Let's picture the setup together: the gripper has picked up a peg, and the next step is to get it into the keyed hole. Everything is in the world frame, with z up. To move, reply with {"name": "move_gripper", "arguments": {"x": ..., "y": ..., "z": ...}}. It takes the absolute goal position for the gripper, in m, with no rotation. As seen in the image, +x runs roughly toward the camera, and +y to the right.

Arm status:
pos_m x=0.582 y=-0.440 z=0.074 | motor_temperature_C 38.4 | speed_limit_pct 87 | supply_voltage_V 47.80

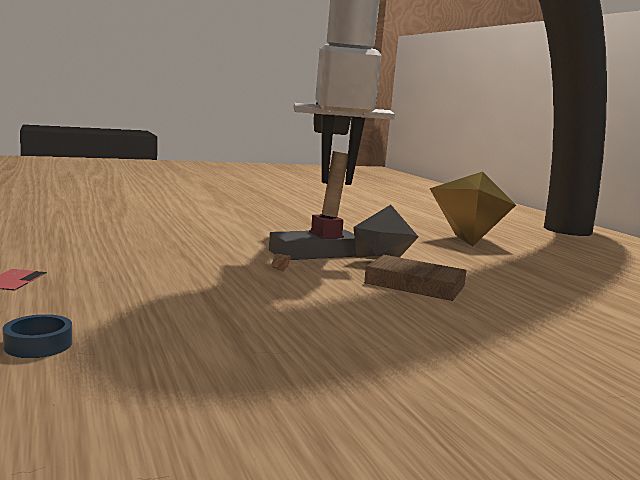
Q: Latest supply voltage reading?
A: 47.80 V
